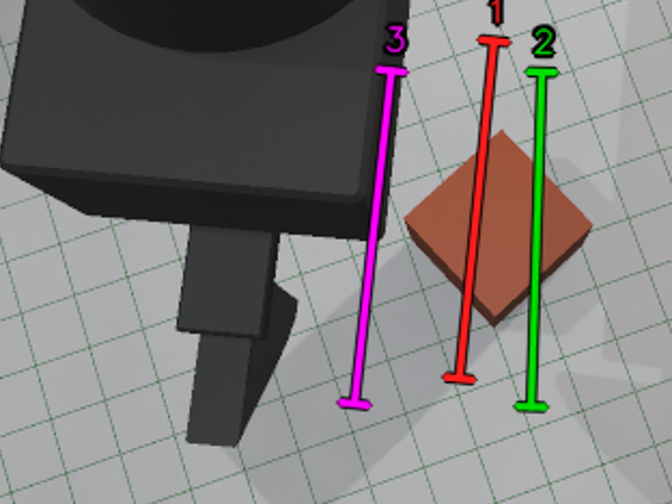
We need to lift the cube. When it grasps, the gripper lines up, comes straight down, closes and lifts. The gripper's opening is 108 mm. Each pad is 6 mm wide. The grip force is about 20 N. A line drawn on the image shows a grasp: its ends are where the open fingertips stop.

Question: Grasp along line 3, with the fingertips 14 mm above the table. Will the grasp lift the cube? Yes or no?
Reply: No
